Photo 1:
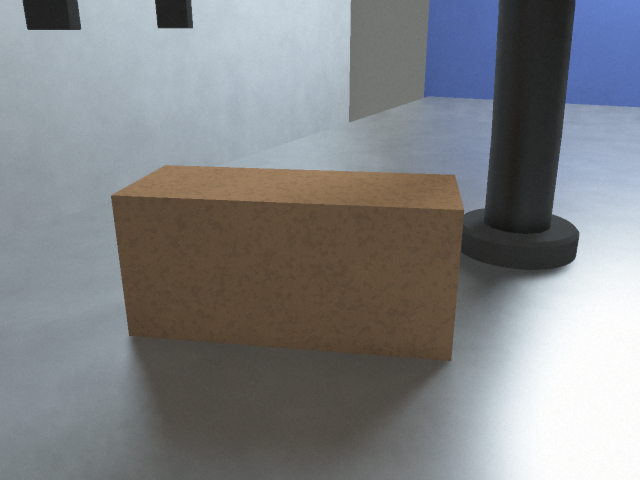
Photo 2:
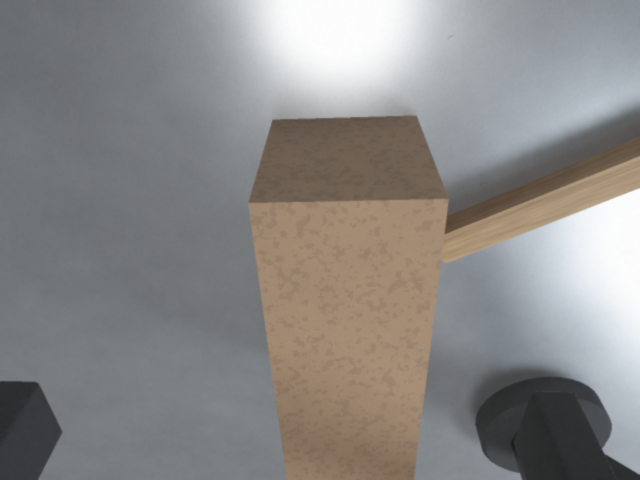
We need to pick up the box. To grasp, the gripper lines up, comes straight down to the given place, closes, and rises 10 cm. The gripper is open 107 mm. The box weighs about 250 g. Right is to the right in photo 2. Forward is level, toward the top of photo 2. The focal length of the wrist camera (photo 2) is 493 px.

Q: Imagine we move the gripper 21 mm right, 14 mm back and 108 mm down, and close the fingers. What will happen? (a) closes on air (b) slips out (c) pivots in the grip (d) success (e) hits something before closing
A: d

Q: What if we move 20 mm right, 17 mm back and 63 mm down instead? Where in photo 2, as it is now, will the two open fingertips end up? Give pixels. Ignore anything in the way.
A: (207, 289) and (510, 293)

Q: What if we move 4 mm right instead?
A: (69, 408) and (538, 417)
